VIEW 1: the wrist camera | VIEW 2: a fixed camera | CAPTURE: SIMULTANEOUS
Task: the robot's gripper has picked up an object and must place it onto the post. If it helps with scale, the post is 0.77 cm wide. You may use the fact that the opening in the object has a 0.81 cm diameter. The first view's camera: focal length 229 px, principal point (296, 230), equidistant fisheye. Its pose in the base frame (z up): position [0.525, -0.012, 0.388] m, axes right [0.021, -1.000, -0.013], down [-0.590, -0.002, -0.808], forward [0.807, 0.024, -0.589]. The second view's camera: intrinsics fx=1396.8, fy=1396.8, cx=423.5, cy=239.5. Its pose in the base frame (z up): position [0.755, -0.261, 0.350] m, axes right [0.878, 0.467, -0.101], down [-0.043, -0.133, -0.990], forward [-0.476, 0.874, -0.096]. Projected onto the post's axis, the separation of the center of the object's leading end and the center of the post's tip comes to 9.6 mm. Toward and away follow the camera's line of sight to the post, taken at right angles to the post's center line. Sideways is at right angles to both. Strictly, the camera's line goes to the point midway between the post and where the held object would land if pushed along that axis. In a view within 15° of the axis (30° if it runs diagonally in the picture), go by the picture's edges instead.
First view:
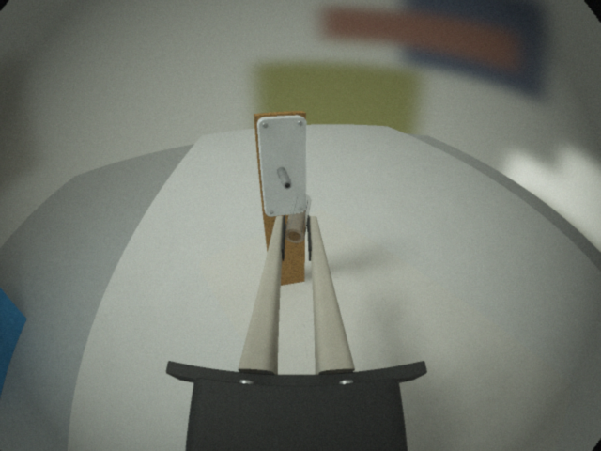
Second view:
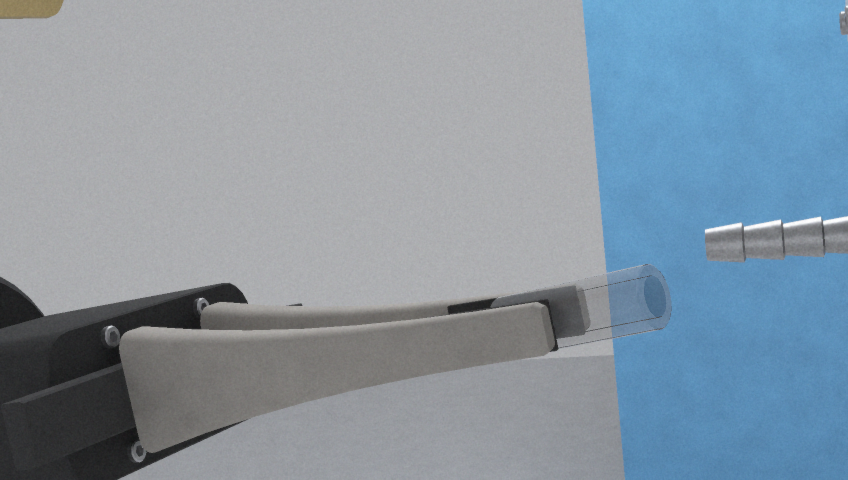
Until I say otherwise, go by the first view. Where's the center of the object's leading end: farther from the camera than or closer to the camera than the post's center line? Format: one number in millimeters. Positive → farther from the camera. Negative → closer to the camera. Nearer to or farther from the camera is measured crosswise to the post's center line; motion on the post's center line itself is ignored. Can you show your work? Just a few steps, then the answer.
The first view: leading end at (302, 200), post at (287, 185)
The second view: leading end at (655, 296), post at (706, 245)
Let g be the gap along the axis, d the offset away from the first view's camera, and s the offset to the right in the first view
s ≈ 5.1 mm
In the first view it looks 13.6 mm out along the axis: 0.44 g + 0.9 d - 0.03 s = 13.6
In the second view it looks 10.1 mm out along the axis: 1.0 g + 0.02 d + 0.06 s = 10.1
Solving: g = 9.6 mm, d = 10.6 mm
Answer: +10.6

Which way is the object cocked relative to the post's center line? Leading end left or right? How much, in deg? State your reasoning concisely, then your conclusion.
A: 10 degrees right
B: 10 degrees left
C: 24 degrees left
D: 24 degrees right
Leading end at (302, 200)
30 mm back along its center line: (295, 230)
If it were straight, that would be at (314, 223)
The difference has a component of 19.9 px left
At about 1.65 px/mm, that's 19.9 / 1.65 = 12.1 mm
Its rear end leans asin(12.1 / 30) = 24° that way, so its leading end points right
Answer: D

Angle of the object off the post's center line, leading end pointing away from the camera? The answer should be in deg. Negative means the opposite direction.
-2
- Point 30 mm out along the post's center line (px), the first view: (296, 205)
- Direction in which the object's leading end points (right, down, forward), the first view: [0.16, -0.72, 0.67]
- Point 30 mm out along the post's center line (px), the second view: (552, 255)
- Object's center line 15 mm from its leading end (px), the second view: (588, 310)
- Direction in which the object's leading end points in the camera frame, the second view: [0.77, -0.21, -0.60]
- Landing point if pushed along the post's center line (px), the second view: (707, 293)
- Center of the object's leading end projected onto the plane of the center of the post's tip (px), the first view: (299, 194)

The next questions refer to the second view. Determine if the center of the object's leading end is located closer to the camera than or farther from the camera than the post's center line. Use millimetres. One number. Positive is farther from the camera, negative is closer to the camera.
-7.5

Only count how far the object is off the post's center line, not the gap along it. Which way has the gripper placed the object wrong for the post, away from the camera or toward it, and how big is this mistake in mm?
Toward the camera, 7.5 mm.
